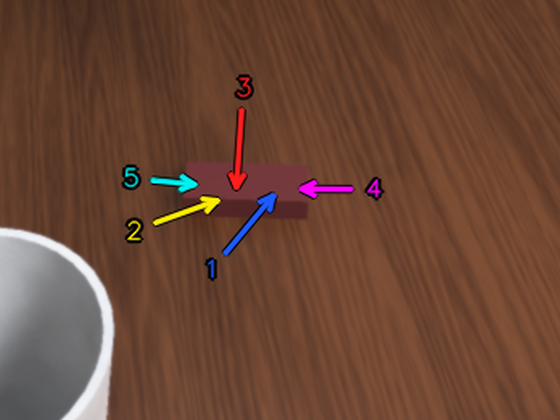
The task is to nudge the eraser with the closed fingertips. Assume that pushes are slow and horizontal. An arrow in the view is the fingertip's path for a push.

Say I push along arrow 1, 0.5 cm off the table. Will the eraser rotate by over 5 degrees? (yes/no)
yes
